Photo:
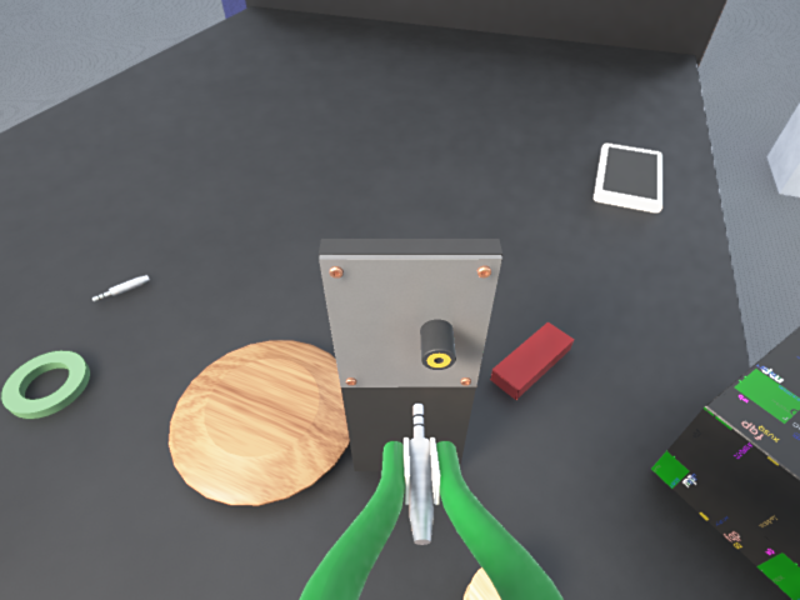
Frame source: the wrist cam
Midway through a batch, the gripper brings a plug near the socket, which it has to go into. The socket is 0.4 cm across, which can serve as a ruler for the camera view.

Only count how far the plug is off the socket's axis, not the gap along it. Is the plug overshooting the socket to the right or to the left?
left
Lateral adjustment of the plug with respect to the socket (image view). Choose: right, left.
Right
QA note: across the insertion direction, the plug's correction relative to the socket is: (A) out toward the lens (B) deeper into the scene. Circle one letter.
B
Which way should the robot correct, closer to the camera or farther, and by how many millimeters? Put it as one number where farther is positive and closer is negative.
+3.0 mm
